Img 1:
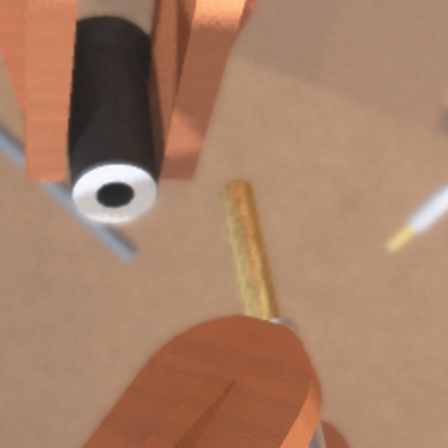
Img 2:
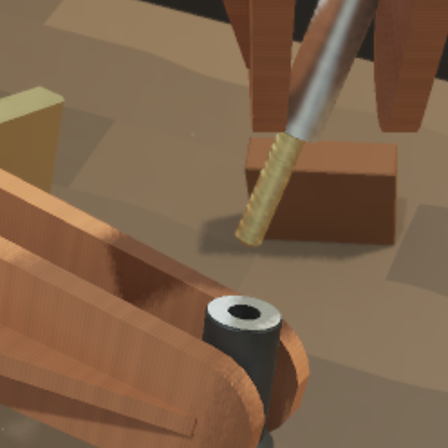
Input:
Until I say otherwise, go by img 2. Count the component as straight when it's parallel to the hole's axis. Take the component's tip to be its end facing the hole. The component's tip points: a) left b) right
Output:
a
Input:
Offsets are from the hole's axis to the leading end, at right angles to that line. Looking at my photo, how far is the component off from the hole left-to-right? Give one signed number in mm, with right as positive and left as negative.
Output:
-1 mm
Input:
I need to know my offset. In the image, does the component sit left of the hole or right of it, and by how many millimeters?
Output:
Left of it, 1 mm
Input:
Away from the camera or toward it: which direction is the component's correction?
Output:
Toward the camera.
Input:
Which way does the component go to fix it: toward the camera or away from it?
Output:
Toward the camera, 14 mm.
